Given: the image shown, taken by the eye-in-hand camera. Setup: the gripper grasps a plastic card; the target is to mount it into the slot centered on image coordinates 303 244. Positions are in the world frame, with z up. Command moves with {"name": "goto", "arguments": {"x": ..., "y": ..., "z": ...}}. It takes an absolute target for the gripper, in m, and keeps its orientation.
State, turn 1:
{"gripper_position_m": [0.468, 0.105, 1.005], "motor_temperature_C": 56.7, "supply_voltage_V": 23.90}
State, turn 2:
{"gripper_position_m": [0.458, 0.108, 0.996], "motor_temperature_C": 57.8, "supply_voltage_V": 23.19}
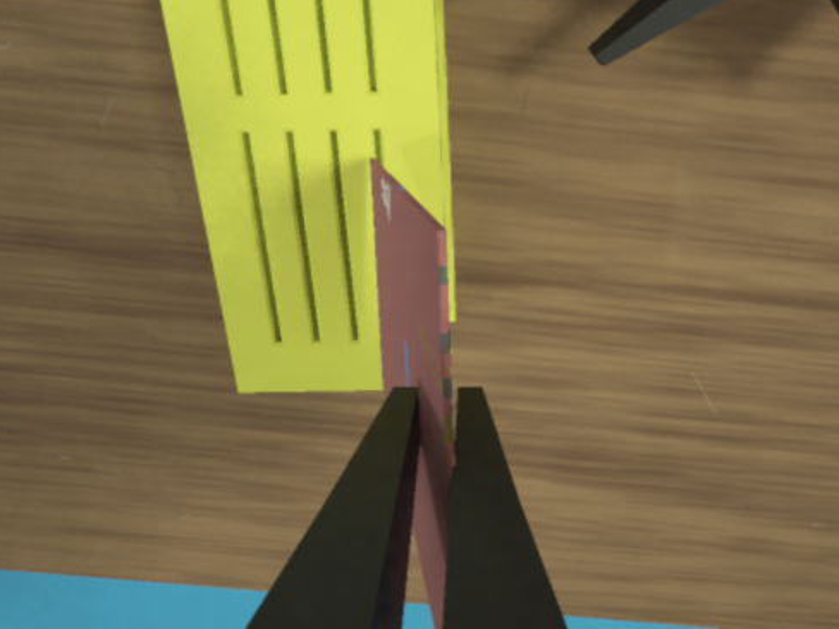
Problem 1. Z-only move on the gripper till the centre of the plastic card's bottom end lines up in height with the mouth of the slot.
{"name": "goto", "arguments": {"x": 0.458, "y": 0.108, "z": 0.987}}
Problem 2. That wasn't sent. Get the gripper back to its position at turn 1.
{"name": "goto", "arguments": {"x": 0.468, "y": 0.105, "z": 1.005}}
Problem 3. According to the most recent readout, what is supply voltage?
23.19 V
